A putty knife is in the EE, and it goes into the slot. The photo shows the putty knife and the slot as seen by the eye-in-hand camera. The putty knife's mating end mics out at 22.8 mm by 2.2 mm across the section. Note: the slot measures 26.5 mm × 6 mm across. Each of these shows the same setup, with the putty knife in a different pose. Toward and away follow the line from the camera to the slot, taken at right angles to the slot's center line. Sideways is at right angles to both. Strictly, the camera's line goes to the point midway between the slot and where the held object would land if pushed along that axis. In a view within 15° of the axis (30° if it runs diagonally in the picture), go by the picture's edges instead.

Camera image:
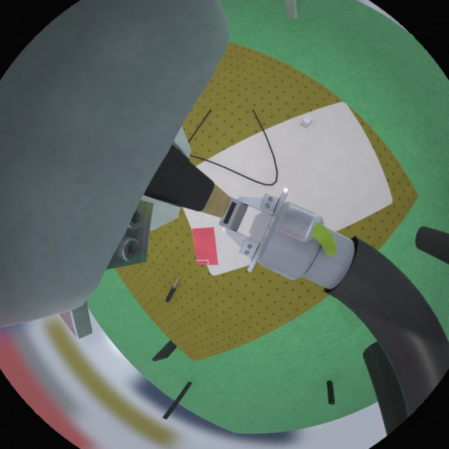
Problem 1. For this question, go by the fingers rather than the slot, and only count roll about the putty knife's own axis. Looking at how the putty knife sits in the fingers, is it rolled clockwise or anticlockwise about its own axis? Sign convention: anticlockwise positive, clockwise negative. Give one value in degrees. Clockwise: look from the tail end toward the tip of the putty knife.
-18.5
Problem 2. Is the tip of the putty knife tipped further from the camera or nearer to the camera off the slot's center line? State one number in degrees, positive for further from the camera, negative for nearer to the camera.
0.0
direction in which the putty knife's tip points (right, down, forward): [0.27, 0.05, 0.96]

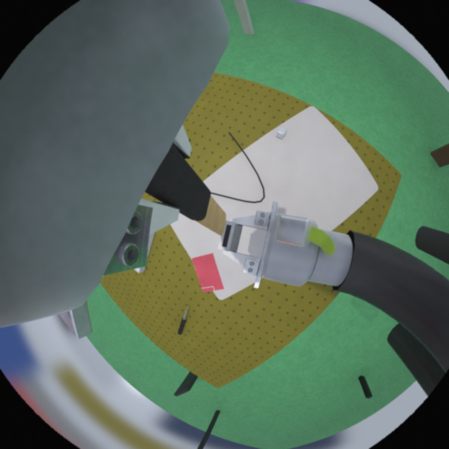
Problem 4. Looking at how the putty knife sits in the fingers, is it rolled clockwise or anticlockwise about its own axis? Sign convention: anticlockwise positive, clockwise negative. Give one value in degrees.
0.0
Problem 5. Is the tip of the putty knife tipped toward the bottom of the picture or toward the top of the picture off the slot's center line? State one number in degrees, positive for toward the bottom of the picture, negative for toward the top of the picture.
5.5
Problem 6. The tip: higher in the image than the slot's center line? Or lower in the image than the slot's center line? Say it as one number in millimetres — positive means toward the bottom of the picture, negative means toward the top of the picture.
-9
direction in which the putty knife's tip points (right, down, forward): [0.25, 0.23, 0.94]

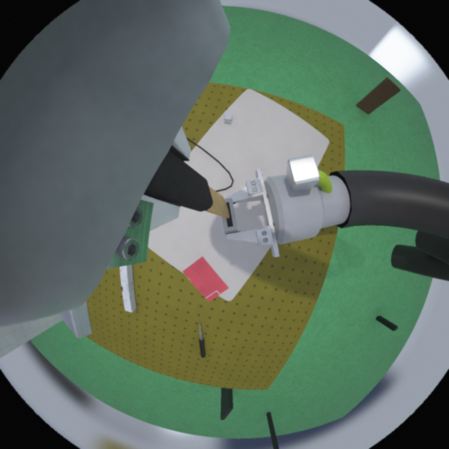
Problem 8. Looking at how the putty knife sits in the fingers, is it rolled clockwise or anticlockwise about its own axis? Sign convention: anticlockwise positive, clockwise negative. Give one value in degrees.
25.1
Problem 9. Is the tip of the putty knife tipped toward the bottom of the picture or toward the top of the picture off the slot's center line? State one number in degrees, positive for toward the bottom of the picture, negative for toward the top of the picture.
-4.6
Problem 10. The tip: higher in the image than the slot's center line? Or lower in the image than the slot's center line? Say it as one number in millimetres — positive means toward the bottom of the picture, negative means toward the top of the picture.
-6
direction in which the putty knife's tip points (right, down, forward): [0.27, 0.05, 0.96]

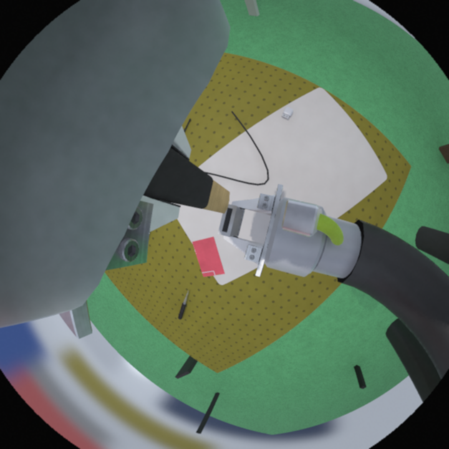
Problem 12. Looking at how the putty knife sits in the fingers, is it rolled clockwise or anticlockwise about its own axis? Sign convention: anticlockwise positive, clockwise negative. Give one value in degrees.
-5.6
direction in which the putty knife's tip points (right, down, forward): [0.28, 0.00, 0.96]

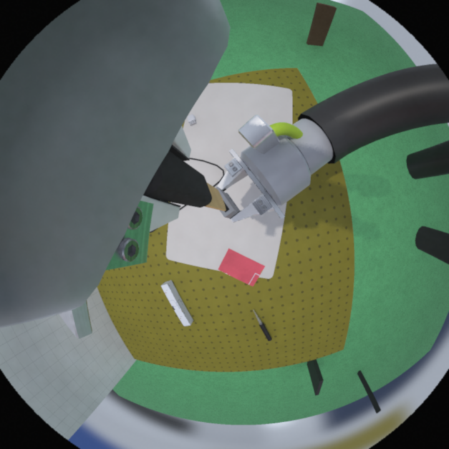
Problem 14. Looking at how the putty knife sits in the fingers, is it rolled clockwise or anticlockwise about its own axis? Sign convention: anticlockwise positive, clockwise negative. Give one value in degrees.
28.9
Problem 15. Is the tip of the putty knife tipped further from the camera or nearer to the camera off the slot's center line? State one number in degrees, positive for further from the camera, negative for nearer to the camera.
3.0
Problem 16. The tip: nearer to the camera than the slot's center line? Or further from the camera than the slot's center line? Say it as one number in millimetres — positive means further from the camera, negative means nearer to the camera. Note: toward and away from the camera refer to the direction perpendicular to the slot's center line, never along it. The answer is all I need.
-5
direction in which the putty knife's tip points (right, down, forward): [0.23, -0.02, 0.97]

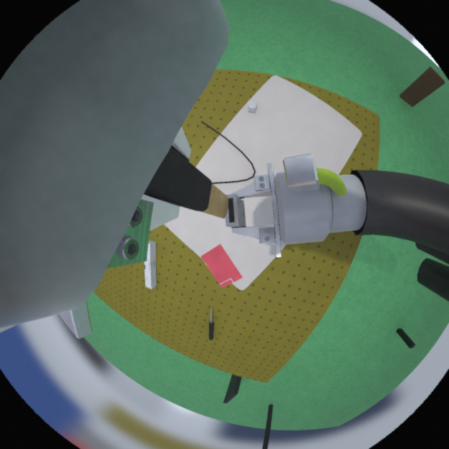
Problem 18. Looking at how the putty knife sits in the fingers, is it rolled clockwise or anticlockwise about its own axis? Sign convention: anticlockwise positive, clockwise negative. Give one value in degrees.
0.0
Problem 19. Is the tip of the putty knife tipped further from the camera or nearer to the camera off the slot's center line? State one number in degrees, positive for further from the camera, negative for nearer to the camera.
0.0
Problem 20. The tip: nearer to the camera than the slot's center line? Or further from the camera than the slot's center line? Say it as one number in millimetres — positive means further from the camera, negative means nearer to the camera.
4
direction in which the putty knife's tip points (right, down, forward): [0.27, 0.05, 0.96]

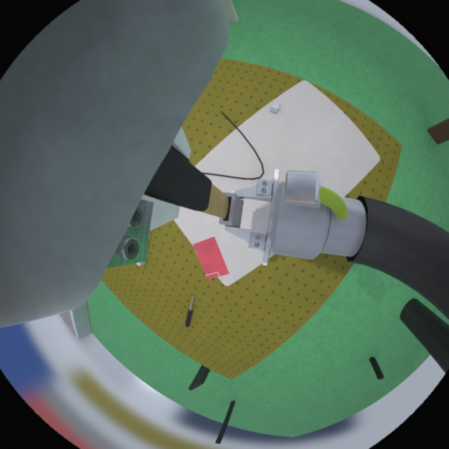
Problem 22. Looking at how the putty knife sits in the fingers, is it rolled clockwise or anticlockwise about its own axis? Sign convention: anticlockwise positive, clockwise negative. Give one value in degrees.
0.0
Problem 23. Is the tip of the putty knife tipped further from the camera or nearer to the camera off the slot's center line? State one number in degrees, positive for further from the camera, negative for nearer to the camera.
0.0
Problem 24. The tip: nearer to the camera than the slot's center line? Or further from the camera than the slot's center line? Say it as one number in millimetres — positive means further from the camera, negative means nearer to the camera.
0
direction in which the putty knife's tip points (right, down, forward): [0.27, 0.05, 0.96]
